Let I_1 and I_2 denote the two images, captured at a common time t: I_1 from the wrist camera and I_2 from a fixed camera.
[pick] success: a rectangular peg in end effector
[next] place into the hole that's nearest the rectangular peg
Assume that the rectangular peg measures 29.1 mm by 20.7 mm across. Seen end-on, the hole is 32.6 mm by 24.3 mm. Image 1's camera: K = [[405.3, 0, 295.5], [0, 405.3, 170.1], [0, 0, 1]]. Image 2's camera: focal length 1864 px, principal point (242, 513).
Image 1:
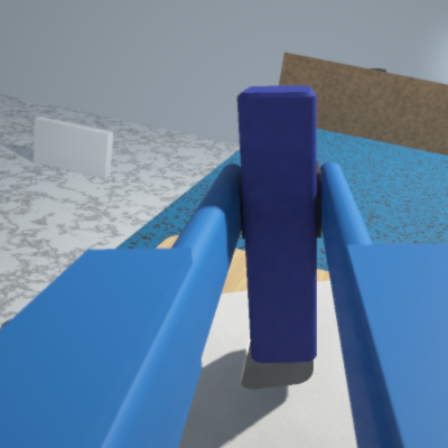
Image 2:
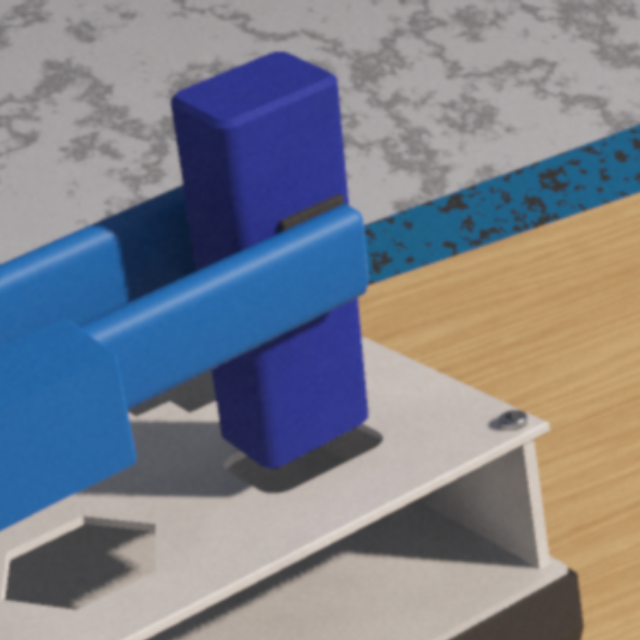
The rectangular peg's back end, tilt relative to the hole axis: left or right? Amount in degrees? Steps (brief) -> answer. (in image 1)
Leading end at (284, 334)
50 mm back along its center line: (280, 194)
If it were straight, that would be at (258, 196)
The difference has a component of 22.3 px right
At about 3.26 px/mm, that's 22.3 / 3.26 = 6.8 mm
Its back end leans asin(6.8 / 50) = 8° that way, so its leading end points left
Answer: Right, 8°

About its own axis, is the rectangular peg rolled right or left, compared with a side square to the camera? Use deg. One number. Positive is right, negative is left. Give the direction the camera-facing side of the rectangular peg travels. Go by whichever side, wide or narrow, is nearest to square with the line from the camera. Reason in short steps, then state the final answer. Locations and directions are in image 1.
Across its leading end, its midline runs from (257, 334) to (311, 334)
Square to the camera, that would run from (257, 335) to (311, 333)
So it's rolled about 2° left
Answer: -2

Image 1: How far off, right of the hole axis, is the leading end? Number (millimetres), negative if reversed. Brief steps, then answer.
Leading end at (284, 334), hole at (278, 350)
Gap along the axis ≈ 8.4 mm
Pushed straight in, it lands at (288, 355)
Its miss has a component of 8.8 px right
Scale that way ≈ 2.89 px/mm
Offset = 8.8 / 2.89 = 3.0 mm
Answer: 3.0

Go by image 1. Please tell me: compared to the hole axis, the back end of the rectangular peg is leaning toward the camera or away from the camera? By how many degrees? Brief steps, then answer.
If it were straight, the rectangular peg would be seen about 54° from end-on
It's seen about 53° from end-on
Its back end leans 54 - 53 = 1° toward the camera, so its leading end points away from the camera
Answer: Toward, 1°

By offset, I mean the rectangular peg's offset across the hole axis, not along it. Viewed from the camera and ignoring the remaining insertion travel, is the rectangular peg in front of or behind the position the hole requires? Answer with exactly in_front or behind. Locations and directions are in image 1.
in_front
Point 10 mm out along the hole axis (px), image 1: (274, 326)
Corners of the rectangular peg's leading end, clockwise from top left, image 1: (260, 311), (310, 310), (313, 362), (254, 363)
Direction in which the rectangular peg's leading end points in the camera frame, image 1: [0.02, 0.96, 0.26]
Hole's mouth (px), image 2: (303, 451)
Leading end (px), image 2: (295, 428)
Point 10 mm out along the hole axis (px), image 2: (295, 412)
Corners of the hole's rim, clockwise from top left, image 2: (215, 463), (331, 406), (393, 439), (273, 499)
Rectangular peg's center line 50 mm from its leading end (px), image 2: (270, 229)
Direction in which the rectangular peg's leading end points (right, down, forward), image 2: [0.12, 0.79, 0.61]
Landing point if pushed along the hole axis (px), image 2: (302, 461)
